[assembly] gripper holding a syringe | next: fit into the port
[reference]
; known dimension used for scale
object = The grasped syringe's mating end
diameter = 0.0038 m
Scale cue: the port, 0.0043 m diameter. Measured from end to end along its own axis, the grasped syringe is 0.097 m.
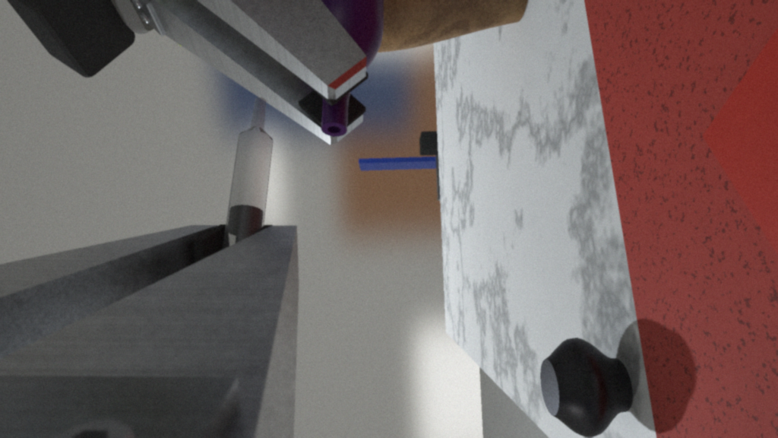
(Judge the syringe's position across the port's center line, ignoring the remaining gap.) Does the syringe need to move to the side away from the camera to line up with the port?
Yes

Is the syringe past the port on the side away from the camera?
No

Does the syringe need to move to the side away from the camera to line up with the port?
Yes

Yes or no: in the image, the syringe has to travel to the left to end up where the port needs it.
No

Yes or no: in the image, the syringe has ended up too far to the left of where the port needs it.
Yes

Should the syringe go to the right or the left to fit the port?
It should go to the right.
